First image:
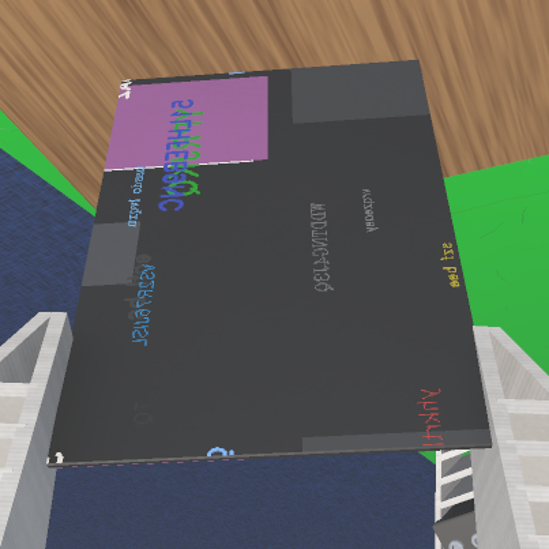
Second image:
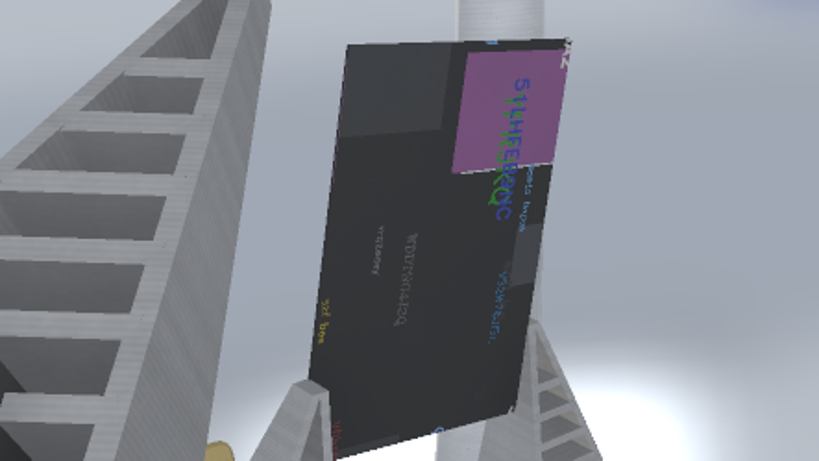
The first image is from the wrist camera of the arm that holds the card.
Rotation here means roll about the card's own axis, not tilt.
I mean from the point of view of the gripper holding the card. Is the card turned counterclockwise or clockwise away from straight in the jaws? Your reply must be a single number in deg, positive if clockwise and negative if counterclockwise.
-6

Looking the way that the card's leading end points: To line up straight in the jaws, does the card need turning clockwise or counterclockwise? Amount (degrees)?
clockwise, 6 deg

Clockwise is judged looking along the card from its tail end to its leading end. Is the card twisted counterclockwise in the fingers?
yes

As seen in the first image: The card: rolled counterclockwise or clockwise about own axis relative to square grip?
counterclockwise
